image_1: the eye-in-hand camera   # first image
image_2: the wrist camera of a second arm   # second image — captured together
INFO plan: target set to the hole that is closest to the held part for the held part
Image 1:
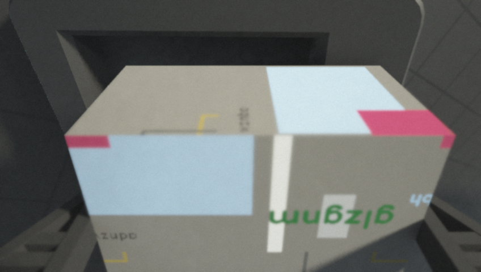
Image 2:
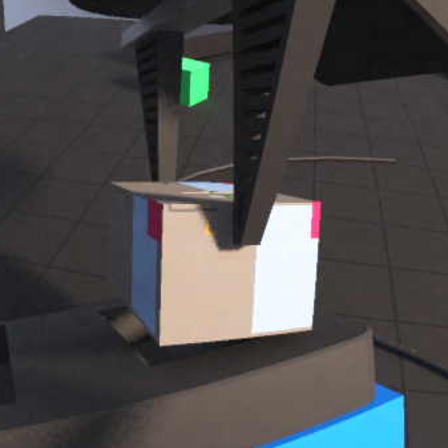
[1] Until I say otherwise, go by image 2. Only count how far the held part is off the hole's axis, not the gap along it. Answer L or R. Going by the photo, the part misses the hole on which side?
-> R
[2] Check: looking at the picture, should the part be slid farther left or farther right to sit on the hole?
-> Farther left
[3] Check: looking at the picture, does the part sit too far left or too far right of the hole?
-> Too far right
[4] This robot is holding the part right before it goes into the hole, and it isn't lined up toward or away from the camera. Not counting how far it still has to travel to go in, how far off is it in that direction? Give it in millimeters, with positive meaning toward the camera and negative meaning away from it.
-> +13 mm
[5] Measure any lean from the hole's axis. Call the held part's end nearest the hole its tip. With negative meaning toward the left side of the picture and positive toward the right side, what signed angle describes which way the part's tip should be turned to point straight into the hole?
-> +10°
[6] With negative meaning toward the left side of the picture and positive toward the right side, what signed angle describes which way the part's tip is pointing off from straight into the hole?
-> -10°
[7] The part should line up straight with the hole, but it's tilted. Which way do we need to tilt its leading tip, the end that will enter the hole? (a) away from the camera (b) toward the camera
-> b
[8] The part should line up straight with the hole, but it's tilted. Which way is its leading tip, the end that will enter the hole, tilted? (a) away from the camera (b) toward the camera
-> a
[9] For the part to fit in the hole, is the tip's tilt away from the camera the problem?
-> Yes
